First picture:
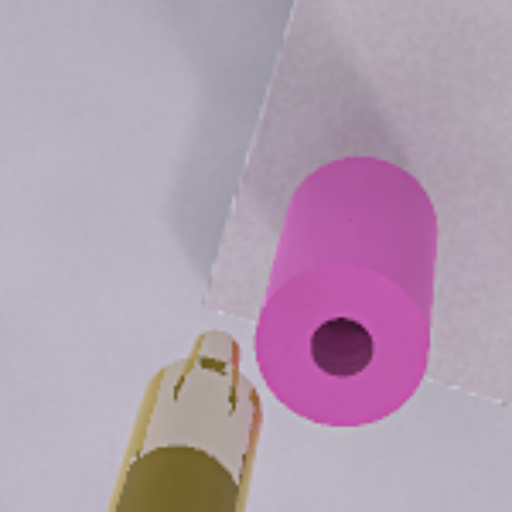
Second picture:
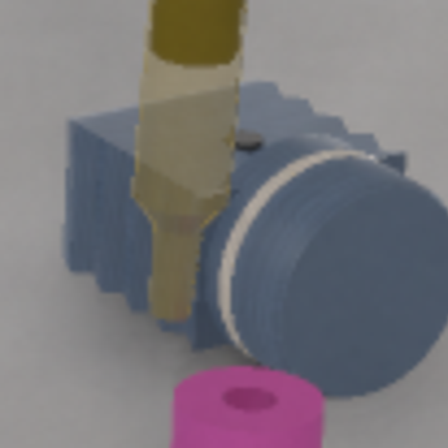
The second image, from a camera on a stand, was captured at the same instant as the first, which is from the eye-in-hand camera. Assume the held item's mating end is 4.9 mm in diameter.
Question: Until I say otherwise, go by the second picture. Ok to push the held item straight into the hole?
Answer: Not yet. Move the held item 8.2 mm to the right and 5.9 mm nearer to the camera. Then slide it straight in.
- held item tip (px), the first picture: (216, 352)
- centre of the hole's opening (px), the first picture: (341, 347)
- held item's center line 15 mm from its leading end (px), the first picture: (197, 427)
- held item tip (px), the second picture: (170, 313)
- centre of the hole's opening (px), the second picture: (249, 398)
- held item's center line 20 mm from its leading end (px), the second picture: (187, 125)
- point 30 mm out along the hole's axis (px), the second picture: (266, 115)
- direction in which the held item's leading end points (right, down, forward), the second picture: [-0.06, 0.92, 0.39]
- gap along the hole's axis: 6.1 mm
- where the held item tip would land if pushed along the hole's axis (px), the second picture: (167, 368)
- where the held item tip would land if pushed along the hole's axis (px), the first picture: (224, 323)
